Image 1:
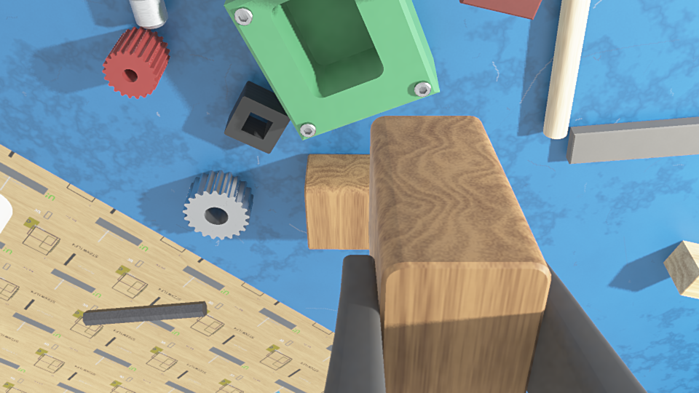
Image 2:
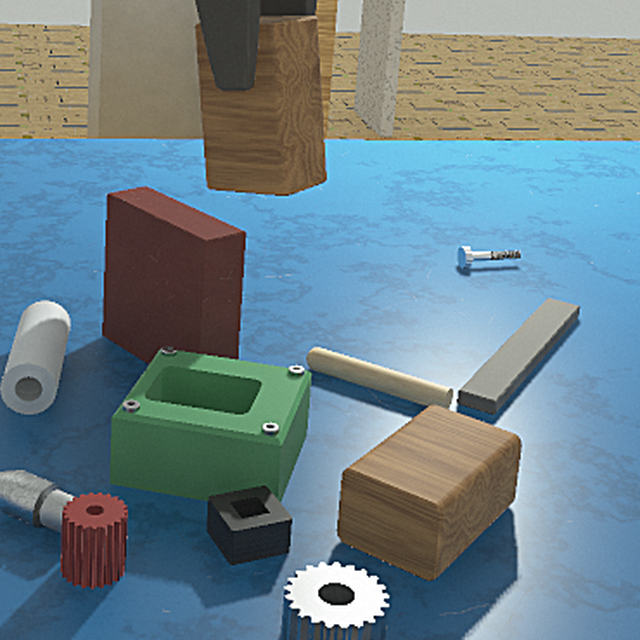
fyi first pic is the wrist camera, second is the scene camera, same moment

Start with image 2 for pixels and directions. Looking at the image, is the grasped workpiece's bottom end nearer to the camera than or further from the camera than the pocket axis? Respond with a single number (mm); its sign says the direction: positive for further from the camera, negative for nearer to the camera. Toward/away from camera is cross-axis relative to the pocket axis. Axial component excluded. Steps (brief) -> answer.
Image 2: tip at x=266, y=185, pocket at x=204, y=389
Image 1: tip at x=422, y=181, pocket at x=329, y=43
Let g be the gap along the axis, d the offset away from image 2's camera, and s the offset to the right in image 2
s ≈ 19.1 mm
In image 2 it looks 77.5 mm out along the axis: 0.89 g + 0.45 d - 0.01 s = 77.5
In image 1 it looks 34.3 mm out along the axis: 0.45 g - 0.59 d + 0.67 s = 34.3
Solving: g = 76.3 mm, d = 21.7 mm
=> 21.7
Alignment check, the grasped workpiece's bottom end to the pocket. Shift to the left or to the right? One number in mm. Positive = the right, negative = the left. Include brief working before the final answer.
Tip at x=266, y=185, pocket at x=204, y=389
Gap along the axis ≈ 76.3 mm
Pushed straight in, it lands at x=254, y=367
Its miss has a component of 48.8 px to the right
Scale that way ≈ 2.56 px/mm
Offset = 48.8 / 2.56 = 19.1 mm
=> -19.1
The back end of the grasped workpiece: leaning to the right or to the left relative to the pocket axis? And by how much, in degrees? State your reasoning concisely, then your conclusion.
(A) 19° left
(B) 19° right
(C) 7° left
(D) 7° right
Tip at x=266, y=185
50 mm back along its center line: x=258, y=55
If it were straight, that would be at x=275, y=58
The difference has a component of 17.2 px to the left
At about 2.66 px/mm, that's 17.2 / 2.66 = 6.5 mm
Its back end leans asin(6.5 / 50) = 7° that way, so its tip points to the right
=> C
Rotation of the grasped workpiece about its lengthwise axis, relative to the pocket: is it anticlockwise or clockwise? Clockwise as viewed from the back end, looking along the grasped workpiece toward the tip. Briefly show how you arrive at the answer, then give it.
Across its tip, its midline runs from x=227, y=182 to x=308, y=188
Matched to the pocket, that would run from x=218, y=186 to x=315, y=184
So it's rolled about 23° clockwise
=> Clockwise
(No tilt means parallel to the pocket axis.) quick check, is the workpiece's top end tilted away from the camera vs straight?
yes
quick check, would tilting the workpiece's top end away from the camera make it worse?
yes
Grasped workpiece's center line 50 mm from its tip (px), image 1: x=447, y=302
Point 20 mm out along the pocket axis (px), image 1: x=326, y=70
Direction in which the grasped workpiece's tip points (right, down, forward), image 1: [0.00, -0.51, 0.86]
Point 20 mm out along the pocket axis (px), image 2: x=207, y=341
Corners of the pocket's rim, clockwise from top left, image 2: x=164, y=364, x=264, y=380, x=246, y=416, x=141, y=398
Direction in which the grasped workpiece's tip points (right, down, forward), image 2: [0.06, 0.99, 0.15]
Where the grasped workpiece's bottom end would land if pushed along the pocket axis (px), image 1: x=406, y=51
